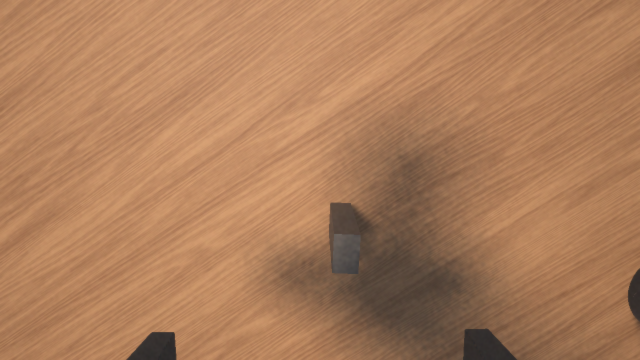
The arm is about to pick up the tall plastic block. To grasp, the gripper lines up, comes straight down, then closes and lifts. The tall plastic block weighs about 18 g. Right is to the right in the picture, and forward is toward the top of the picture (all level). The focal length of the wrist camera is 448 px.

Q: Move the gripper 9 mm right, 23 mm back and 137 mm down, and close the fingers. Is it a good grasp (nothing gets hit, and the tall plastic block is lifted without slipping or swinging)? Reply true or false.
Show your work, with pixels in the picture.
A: Open fingertips: [265, 260] and [402, 258]
Their height above the table: 36 mm
Way in: clear.
The fingers overlap it by 34 mm from their tips.
Width at the pads: 15 mm
Once gripped, the pads press on it head-on.
Weight: about 18 g
Center of mass: [342, 233], 10 mm horizontally from the middle of where it's gripped
The pads can hold that.
Answer: true

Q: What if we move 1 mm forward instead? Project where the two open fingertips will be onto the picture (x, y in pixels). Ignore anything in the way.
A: [176, 352] and [463, 349]

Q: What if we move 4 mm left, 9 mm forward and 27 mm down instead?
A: [188, 287] and [428, 285]

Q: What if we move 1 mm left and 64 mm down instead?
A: [219, 271] and [412, 269]

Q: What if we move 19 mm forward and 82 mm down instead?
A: [229, 216] and [408, 214]
